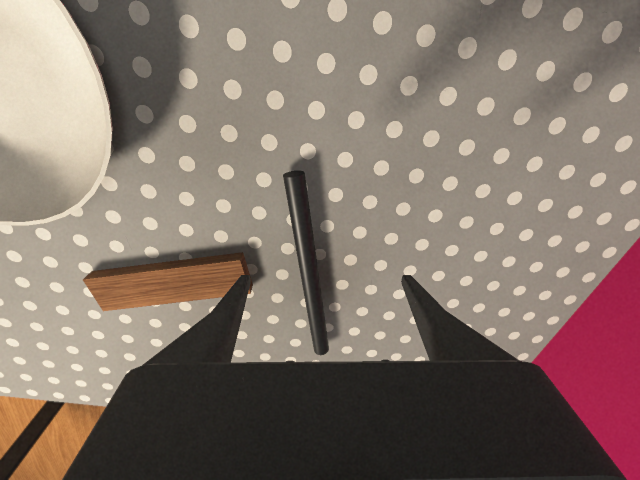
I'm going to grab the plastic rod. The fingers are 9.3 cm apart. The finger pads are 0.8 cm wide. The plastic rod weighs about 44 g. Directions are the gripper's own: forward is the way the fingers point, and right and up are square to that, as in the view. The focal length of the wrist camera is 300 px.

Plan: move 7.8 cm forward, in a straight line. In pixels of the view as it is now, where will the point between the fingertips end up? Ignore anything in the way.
(322, 222)

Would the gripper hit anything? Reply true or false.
false
